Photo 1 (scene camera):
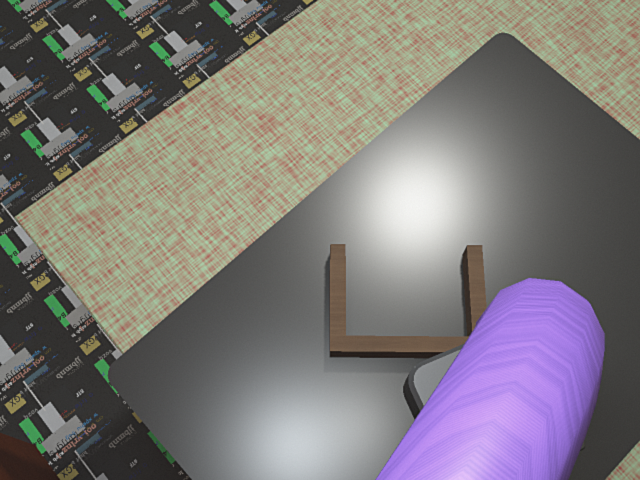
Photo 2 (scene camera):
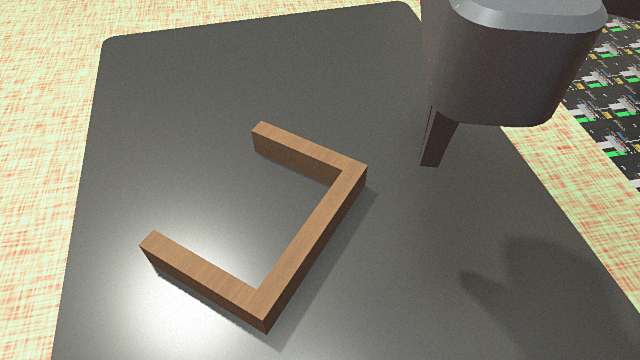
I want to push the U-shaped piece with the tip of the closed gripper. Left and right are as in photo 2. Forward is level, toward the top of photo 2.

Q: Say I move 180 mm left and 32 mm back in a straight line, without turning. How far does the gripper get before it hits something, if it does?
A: All the way
